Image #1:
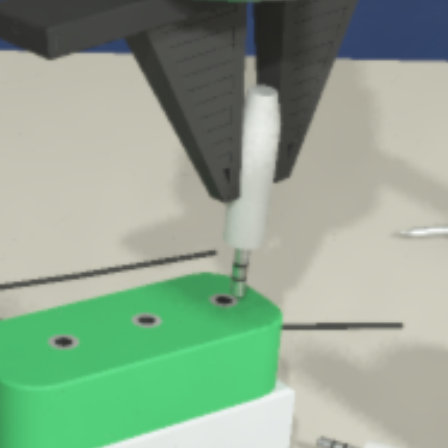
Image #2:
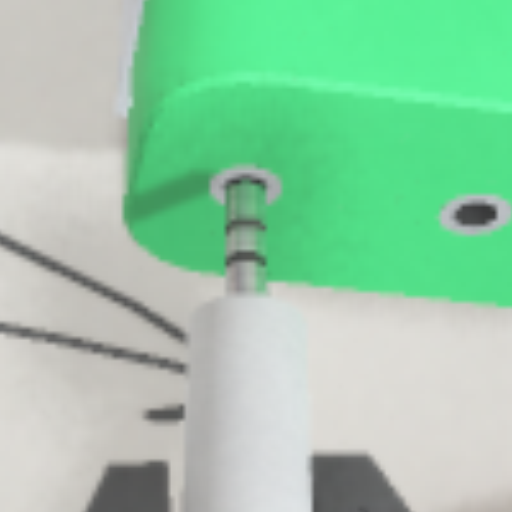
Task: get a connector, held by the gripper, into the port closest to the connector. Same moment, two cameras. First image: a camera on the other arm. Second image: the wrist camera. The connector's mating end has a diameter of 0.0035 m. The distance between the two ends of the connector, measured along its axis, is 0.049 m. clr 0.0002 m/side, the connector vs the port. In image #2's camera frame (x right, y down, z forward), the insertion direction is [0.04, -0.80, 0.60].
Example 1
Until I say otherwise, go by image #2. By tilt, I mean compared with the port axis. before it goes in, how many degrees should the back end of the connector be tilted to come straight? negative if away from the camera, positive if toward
-2.8°

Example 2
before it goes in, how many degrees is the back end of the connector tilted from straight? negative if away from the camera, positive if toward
+2.8°

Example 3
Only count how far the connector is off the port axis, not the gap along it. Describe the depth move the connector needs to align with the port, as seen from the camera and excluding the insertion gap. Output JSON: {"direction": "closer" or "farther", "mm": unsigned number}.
{"direction": "farther", "mm": 3.8}
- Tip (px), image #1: (236, 294)
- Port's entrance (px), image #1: (223, 300)
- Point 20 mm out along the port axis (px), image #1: (230, 220)
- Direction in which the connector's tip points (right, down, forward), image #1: [-0.10, 0.87, 0.47]
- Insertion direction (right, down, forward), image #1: [-0.07, 0.89, 0.44]
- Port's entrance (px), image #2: (245, 187)
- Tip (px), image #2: (245, 190)
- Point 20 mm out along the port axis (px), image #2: (245, 386)
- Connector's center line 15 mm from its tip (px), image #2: (246, 337)
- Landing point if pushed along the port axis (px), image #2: (245, 162)
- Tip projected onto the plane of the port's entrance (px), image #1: (235, 306)

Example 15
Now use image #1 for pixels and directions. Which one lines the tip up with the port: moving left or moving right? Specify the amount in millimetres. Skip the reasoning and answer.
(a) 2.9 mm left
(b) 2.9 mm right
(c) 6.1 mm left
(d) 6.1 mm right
a

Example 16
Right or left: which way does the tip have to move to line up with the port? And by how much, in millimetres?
2.9 mm left
